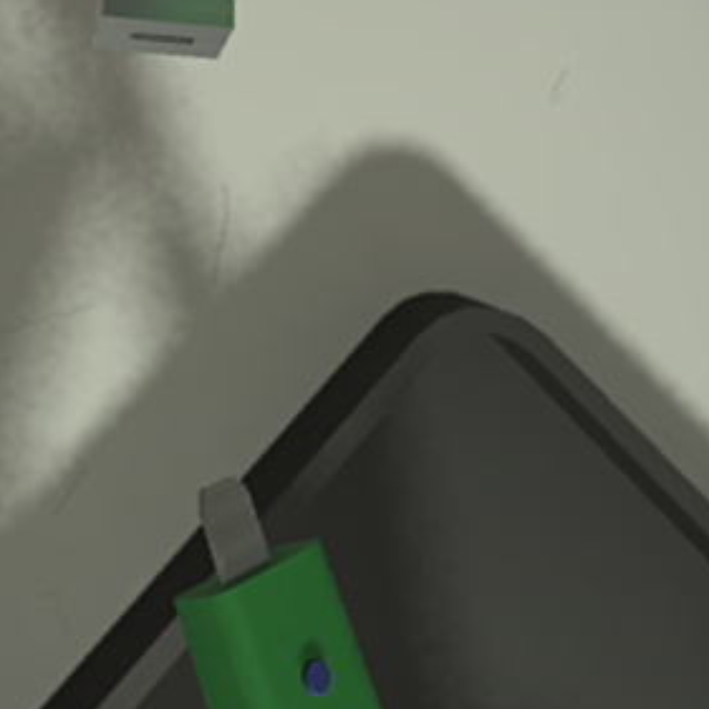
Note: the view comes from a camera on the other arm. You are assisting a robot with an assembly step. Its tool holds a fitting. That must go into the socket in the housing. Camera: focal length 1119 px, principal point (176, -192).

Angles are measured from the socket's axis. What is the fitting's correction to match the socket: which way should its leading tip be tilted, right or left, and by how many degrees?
Right, 22 degrees
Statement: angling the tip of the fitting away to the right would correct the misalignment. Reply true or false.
true
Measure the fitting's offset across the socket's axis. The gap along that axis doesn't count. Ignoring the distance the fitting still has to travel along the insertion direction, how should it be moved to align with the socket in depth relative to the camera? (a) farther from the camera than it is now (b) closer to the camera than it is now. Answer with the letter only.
b
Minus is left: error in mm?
4.4 mm
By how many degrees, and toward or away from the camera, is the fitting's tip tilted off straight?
6 degrees, toward the camera.
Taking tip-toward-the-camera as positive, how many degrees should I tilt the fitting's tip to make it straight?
-6 degrees
